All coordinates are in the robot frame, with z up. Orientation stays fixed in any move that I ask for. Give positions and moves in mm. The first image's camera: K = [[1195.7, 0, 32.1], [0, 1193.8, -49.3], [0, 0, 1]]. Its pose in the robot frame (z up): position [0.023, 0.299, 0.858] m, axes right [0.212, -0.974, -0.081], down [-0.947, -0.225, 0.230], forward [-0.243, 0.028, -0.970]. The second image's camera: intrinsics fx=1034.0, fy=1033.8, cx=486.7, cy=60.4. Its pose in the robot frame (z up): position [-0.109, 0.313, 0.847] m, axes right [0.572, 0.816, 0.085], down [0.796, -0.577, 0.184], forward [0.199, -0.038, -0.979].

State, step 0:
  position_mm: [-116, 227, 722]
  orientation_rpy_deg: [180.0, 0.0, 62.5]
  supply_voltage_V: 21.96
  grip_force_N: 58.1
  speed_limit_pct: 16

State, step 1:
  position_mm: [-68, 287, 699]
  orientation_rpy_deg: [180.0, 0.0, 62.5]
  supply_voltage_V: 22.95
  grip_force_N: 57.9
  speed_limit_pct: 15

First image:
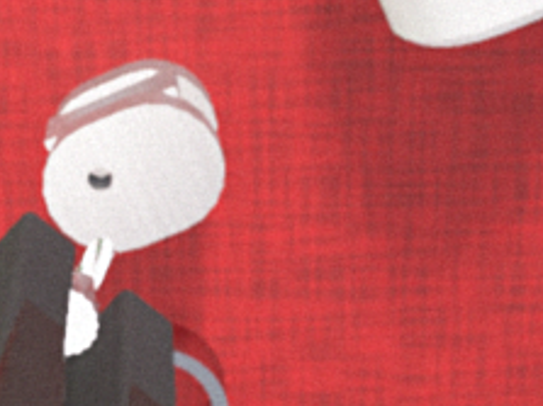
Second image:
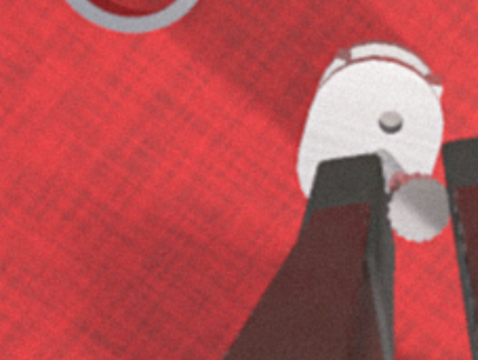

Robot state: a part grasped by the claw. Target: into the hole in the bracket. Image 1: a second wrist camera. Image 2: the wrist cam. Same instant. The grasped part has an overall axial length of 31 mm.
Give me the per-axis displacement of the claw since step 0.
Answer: [48, 60, -23]
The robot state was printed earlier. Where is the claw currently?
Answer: [-68, 287, 699]
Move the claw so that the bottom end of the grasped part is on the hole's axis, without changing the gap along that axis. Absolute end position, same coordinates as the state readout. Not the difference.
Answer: [-67, 288, 699]
